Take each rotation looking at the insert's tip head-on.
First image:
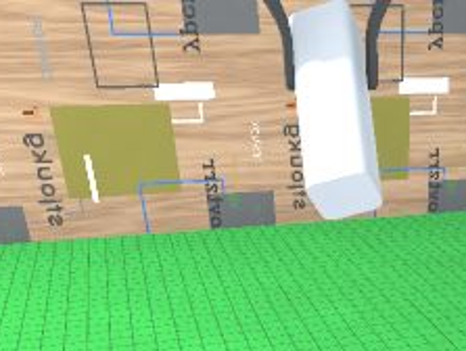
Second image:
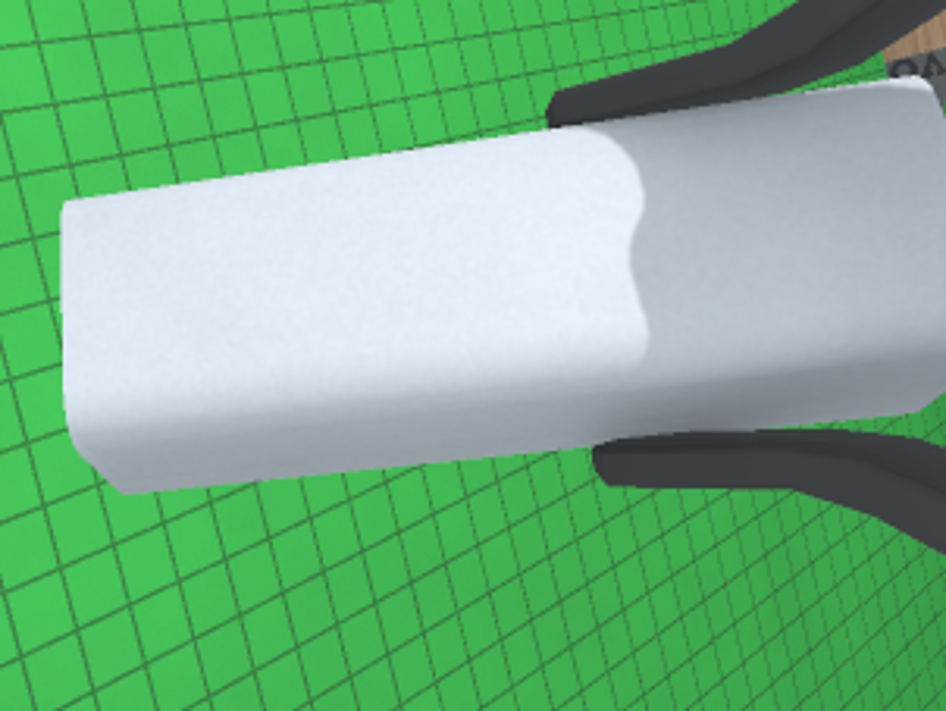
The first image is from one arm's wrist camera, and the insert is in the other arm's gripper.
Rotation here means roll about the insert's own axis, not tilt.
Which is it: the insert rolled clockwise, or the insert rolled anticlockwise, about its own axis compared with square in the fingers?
anticlockwise
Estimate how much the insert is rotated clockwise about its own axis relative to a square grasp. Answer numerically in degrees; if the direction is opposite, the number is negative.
-22
